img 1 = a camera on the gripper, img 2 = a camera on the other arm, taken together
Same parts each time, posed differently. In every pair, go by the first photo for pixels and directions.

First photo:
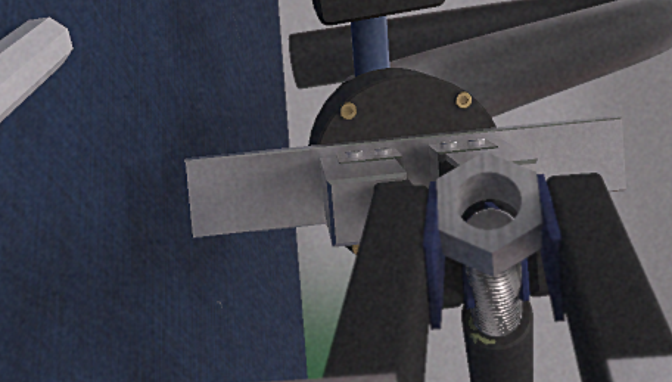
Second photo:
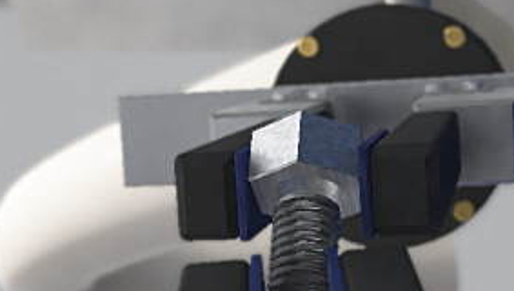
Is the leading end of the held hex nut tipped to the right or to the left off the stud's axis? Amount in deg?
0°
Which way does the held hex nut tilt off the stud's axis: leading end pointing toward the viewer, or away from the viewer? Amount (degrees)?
0°
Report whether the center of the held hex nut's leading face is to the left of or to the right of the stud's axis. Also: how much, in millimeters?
0 mm
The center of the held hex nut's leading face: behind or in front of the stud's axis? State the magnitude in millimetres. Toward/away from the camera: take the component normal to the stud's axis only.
0 mm
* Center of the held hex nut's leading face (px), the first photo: [490, 226]
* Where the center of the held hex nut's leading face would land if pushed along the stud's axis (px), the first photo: [490, 233]

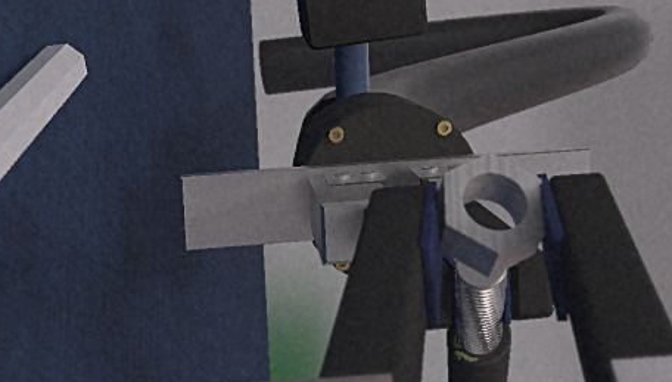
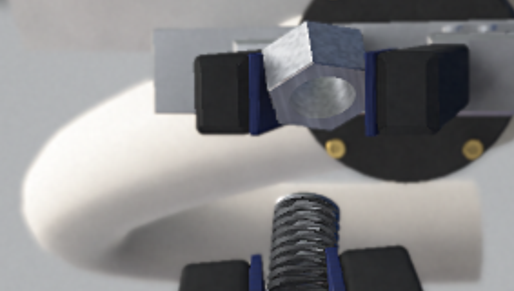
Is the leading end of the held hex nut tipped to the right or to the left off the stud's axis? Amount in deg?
10° left
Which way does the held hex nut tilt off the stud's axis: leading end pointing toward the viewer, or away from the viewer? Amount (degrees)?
1° toward
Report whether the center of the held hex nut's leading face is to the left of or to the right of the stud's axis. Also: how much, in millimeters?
0 mm
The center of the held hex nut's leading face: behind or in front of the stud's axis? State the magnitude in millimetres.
5 mm in front
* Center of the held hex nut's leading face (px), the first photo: [484, 227]
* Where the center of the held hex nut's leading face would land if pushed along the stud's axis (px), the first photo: [482, 290]

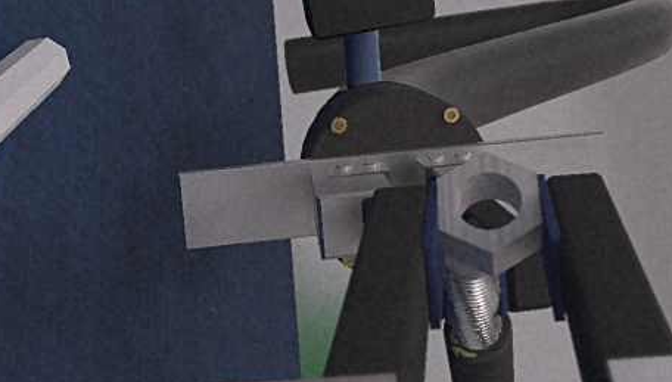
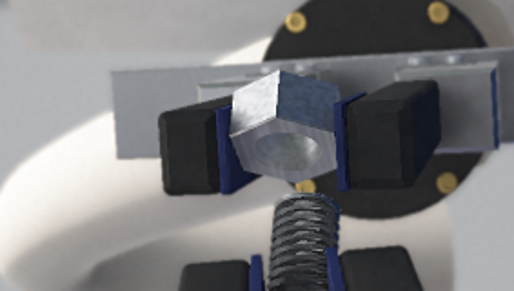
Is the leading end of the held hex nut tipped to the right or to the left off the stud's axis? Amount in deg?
0°
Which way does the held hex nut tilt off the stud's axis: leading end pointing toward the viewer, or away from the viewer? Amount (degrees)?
0°
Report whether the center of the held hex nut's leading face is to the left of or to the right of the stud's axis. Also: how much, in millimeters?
4 mm right
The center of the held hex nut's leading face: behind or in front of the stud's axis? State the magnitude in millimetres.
1 mm in front
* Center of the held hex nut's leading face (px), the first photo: [490, 226]
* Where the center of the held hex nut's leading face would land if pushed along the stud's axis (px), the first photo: [492, 257]

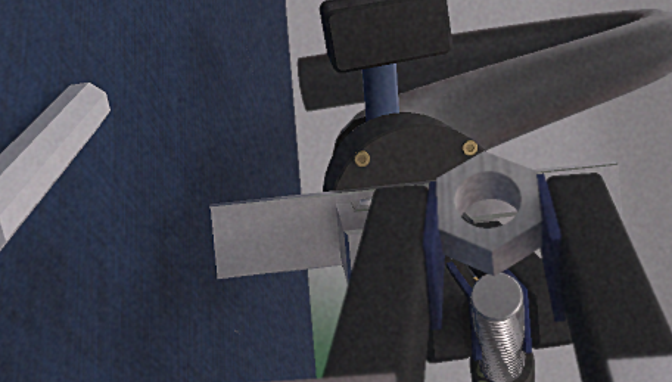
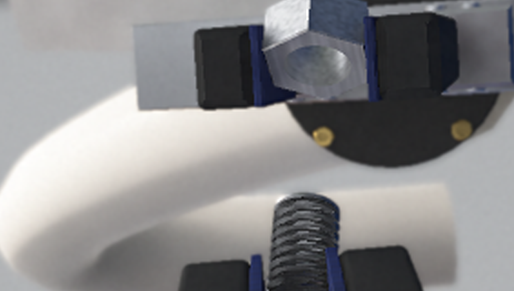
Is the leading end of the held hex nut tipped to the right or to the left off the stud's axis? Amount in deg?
0°
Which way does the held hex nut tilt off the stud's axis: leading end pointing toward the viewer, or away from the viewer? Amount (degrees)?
1° toward
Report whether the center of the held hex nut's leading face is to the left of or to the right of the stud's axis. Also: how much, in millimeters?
0 mm
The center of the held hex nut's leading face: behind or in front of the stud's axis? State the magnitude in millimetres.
0 mm
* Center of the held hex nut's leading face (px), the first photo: [490, 226]
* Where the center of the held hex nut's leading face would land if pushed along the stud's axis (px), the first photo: [496, 295]

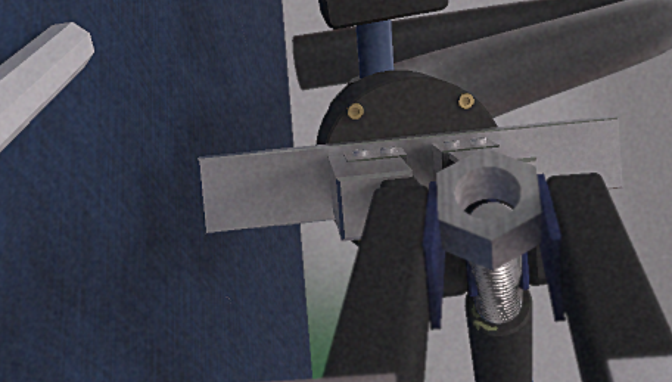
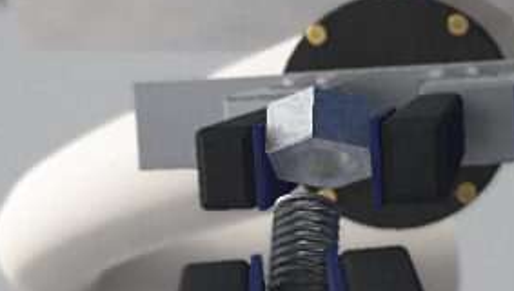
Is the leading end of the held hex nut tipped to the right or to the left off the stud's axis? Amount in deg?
1° left
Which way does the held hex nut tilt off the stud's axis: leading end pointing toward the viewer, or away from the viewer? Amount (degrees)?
7° toward
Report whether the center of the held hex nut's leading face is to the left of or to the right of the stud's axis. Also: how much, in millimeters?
1 mm left
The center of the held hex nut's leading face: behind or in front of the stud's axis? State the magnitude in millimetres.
6 mm in front
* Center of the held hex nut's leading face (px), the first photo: [489, 224]
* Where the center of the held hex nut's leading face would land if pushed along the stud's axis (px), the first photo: [492, 257]

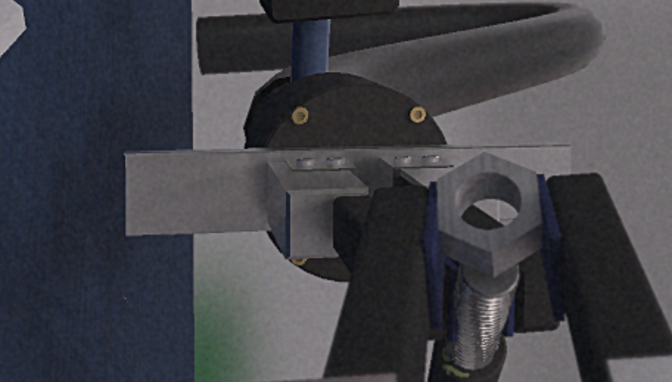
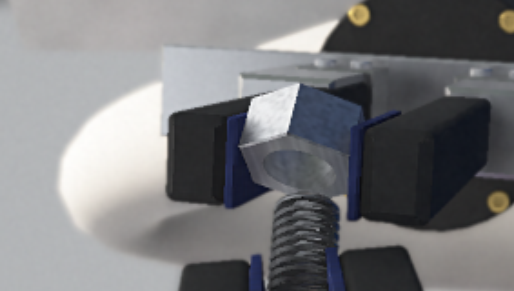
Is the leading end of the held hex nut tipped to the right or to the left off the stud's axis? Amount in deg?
9° right
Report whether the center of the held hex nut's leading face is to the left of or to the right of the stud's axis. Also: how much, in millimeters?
2 mm left
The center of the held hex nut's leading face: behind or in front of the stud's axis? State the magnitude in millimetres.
6 mm behind
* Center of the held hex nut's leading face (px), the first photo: [490, 226]
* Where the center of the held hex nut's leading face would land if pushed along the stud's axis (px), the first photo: [488, 233]
